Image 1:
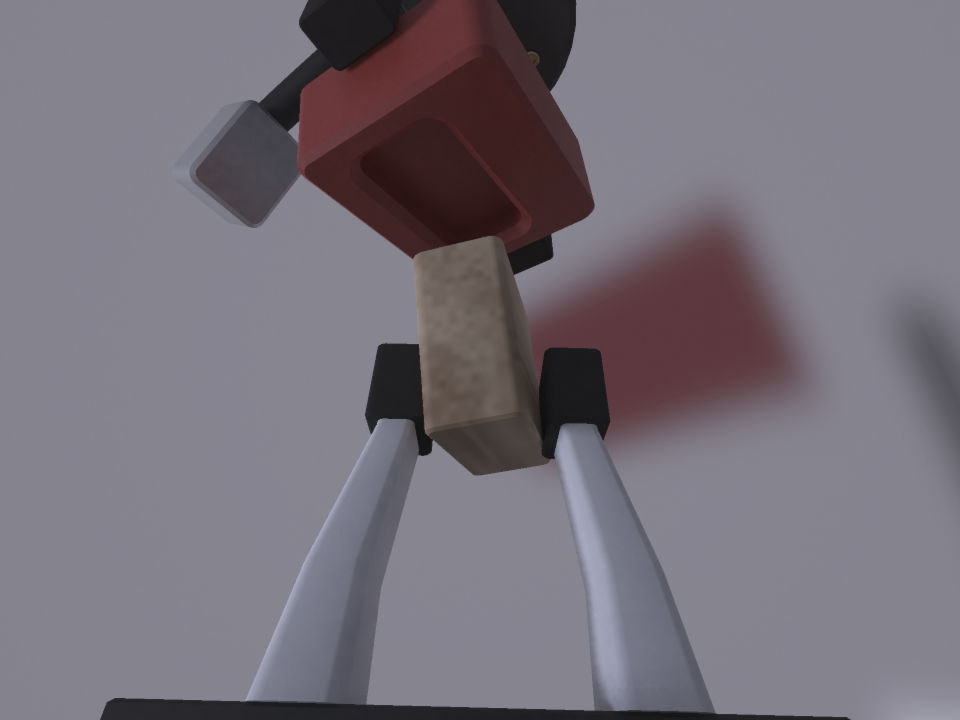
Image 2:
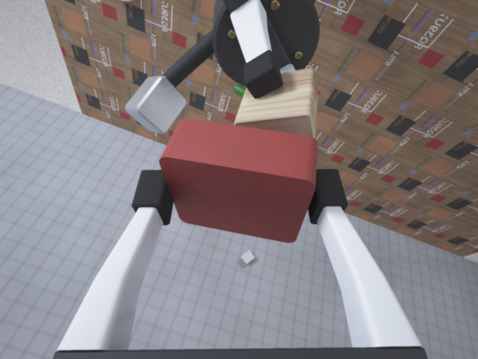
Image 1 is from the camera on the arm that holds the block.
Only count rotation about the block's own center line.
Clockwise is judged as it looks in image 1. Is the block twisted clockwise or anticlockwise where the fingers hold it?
Anticlockwise

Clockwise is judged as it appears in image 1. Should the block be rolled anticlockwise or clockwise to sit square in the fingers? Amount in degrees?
Clockwise, 13.1 degrees

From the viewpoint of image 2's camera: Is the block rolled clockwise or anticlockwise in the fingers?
Clockwise
